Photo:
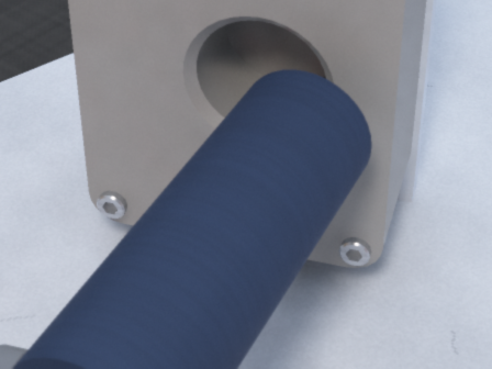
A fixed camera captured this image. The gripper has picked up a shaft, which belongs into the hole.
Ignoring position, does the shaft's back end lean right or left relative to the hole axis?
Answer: left

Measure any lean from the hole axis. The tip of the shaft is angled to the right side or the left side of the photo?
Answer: It is angled to the right side.

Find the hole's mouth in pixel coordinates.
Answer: [258, 85]

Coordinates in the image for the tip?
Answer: [305, 130]

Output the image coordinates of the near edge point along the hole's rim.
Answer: [280, 33]

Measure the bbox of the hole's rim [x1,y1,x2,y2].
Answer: [193, 26, 324, 140]

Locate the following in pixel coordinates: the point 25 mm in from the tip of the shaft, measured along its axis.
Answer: [246, 211]

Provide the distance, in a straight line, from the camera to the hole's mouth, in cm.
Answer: 21.9 cm

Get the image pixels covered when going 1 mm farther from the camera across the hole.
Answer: 4.2

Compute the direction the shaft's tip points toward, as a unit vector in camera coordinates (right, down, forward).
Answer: [0.41, -0.52, 0.75]

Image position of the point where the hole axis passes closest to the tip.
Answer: [242, 115]

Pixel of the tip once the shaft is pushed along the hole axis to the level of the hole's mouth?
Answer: [318, 99]
